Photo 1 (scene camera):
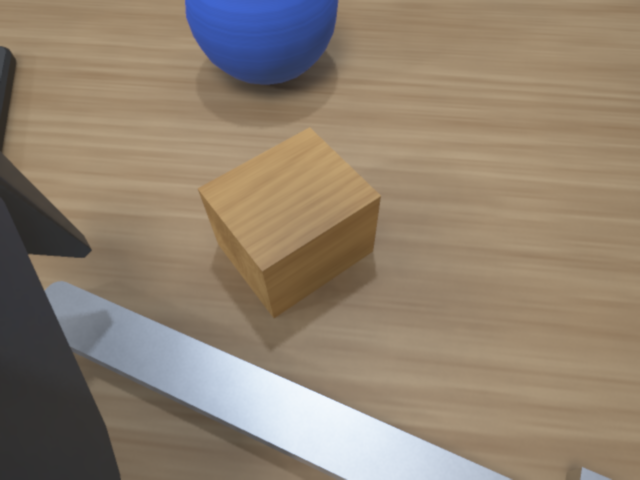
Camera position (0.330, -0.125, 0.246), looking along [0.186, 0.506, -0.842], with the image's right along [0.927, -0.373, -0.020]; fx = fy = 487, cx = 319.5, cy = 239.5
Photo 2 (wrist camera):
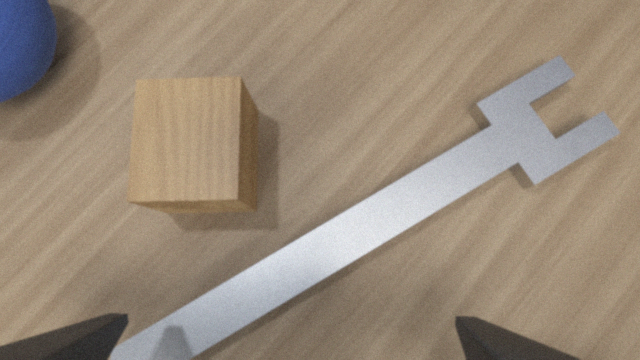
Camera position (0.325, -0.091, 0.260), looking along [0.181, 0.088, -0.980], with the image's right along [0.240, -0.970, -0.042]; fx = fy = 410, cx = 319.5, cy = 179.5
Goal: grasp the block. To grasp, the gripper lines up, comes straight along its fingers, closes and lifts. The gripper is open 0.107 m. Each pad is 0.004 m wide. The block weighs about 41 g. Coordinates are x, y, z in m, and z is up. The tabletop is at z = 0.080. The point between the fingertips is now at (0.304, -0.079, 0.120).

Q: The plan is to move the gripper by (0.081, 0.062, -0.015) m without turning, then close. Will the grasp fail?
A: No.

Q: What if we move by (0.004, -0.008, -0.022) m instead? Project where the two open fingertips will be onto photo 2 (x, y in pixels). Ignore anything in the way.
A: (180, 305) and (462, 307)

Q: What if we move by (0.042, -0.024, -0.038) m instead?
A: (254, 222) and (503, 222)
